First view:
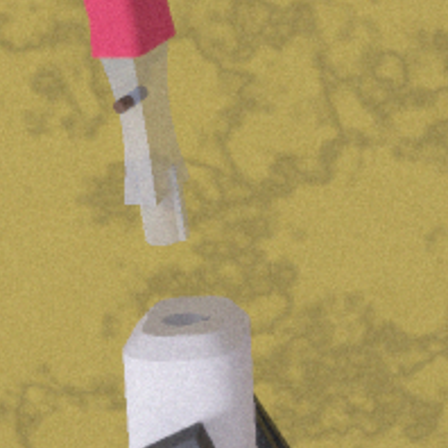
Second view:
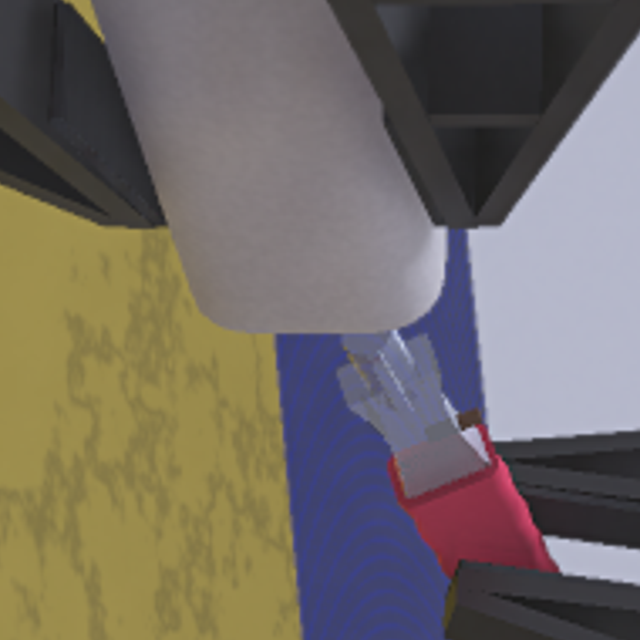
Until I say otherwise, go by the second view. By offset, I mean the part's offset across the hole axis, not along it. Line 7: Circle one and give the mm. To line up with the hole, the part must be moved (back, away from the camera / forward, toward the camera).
Forward, toward the camera, 1.3 mm

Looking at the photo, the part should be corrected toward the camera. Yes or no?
Yes

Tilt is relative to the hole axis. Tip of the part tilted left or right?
Left

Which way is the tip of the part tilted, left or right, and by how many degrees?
Left, 10.2 degrees

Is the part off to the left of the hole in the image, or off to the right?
It's off to the right.

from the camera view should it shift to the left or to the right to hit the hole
to the left

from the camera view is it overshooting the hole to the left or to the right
to the right
